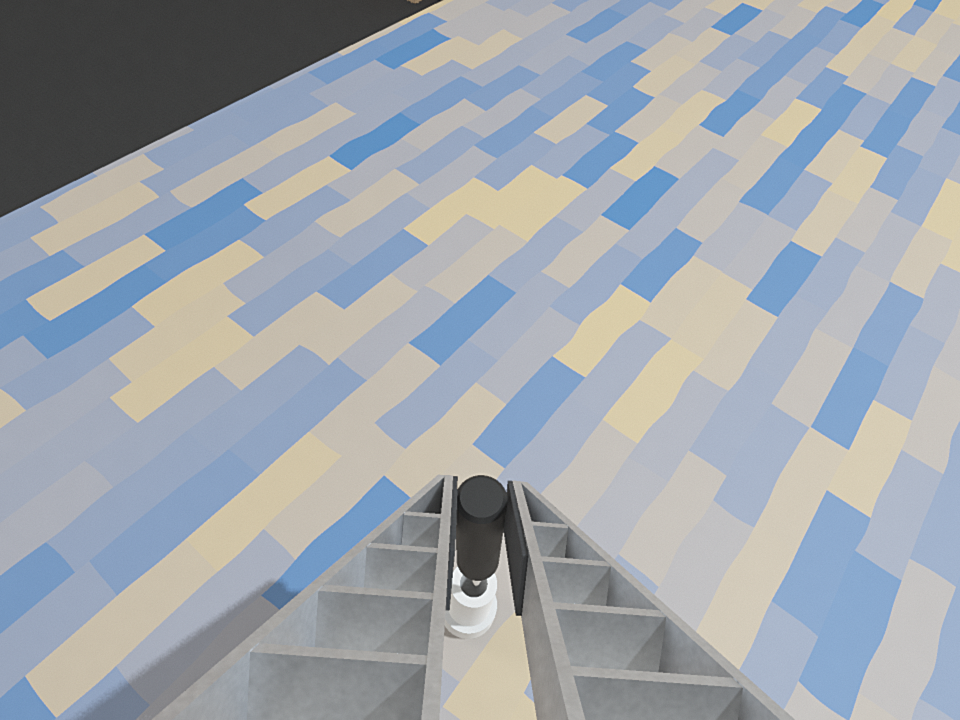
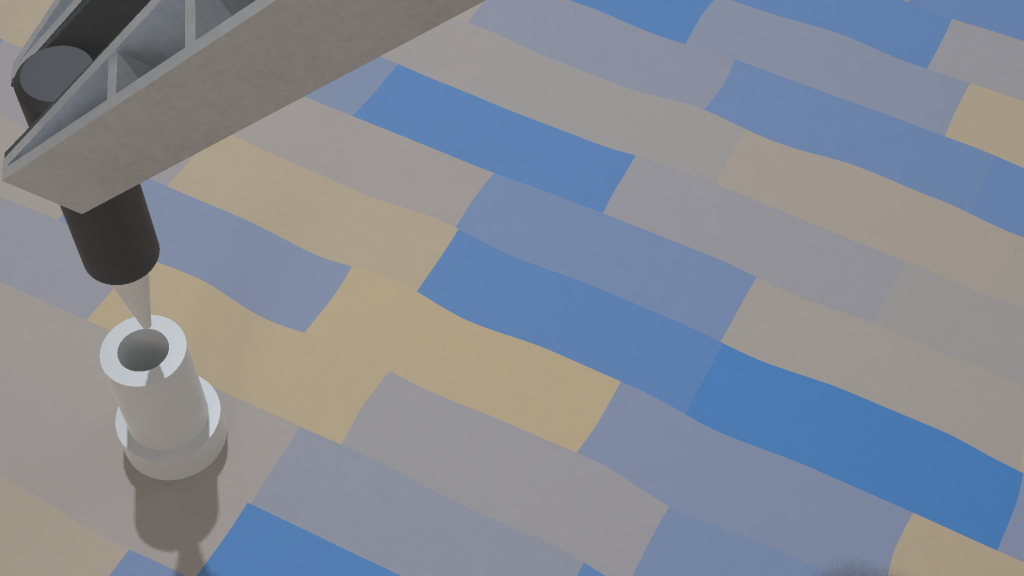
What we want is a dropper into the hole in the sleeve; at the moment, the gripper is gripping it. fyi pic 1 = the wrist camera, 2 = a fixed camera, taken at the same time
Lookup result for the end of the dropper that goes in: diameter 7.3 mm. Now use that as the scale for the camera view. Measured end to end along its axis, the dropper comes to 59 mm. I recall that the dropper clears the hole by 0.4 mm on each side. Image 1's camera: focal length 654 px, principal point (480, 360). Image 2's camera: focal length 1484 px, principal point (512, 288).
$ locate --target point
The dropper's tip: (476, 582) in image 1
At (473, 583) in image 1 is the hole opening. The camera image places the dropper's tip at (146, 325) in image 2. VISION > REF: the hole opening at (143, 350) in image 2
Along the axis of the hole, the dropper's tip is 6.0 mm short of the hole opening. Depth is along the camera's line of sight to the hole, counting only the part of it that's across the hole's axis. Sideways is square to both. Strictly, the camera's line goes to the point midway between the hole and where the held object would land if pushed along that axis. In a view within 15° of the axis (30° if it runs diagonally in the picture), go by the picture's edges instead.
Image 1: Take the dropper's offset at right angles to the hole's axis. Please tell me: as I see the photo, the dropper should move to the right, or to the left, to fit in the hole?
To the left
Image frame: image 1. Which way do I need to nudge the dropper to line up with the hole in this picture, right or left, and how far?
Left, 0.7 mm
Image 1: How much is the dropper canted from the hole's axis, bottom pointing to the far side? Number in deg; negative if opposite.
2
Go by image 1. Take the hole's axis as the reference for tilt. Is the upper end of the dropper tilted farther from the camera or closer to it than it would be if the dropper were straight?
closer
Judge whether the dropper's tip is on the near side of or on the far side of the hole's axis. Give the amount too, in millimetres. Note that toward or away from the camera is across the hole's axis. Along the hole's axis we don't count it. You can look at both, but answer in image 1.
1.7 mm to the near side
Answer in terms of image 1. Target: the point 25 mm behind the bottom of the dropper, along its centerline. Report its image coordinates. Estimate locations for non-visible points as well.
(478, 552)
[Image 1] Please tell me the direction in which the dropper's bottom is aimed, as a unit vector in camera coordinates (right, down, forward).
[-0.02, 0.58, 0.81]
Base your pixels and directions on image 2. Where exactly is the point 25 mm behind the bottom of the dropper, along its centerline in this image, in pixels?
(113, 232)
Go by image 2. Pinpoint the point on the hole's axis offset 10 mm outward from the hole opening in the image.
(129, 313)
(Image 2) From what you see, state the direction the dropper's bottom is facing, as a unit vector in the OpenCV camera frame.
[-0.02, 0.54, 0.84]
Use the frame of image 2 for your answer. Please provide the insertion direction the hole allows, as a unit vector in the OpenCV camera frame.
[0.01, 0.59, 0.81]
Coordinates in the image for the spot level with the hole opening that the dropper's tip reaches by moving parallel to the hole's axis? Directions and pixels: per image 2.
(154, 346)
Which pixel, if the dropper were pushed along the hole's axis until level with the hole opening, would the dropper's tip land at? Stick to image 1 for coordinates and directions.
(474, 589)
